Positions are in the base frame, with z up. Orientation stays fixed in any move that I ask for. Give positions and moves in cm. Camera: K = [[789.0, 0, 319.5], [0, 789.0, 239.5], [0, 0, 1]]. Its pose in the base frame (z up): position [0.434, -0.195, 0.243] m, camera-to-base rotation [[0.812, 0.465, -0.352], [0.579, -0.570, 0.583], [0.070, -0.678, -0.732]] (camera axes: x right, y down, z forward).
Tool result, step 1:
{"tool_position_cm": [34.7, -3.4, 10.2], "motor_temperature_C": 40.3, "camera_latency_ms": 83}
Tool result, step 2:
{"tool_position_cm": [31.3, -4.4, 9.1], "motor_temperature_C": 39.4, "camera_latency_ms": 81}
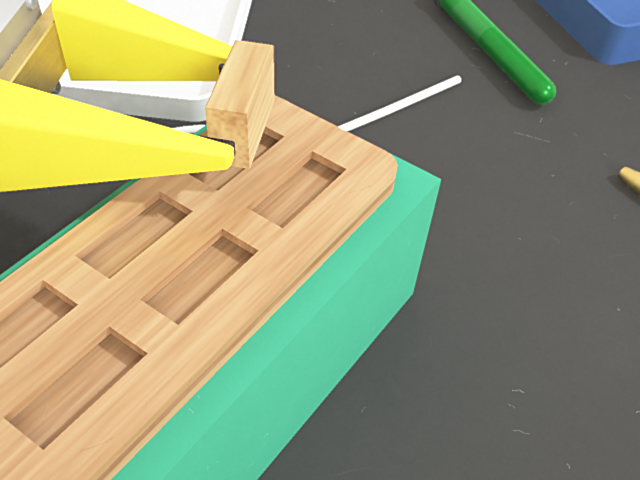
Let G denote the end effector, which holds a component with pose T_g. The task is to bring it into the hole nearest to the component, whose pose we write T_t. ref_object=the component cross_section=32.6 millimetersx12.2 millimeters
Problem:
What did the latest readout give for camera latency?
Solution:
81 ms
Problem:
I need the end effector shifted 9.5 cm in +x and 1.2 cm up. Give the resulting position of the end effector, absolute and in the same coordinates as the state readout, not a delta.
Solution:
[40.8, -4.4, 10.3]
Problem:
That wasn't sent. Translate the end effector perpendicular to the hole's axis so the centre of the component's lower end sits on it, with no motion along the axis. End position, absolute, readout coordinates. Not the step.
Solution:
[31.0, -4.4, 9.1]
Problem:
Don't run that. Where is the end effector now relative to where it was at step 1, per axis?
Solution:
[-3.4, -1.0, -1.1]
